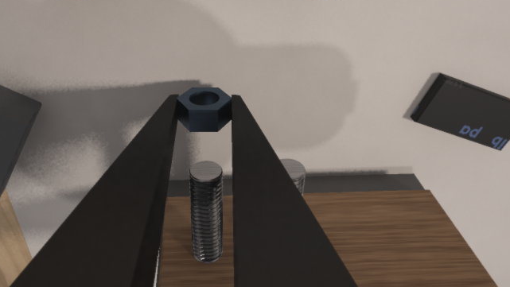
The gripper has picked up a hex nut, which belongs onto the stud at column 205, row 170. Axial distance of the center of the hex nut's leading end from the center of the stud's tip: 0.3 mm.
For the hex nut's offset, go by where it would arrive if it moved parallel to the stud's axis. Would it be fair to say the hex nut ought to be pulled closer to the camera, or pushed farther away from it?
pulled
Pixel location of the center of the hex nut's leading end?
(204, 120)
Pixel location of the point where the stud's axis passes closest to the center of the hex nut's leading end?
(205, 169)
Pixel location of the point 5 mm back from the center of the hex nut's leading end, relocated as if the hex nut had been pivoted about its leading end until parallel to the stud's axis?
(204, 107)
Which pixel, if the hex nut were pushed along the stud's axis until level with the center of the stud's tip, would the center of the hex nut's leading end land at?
(204, 120)
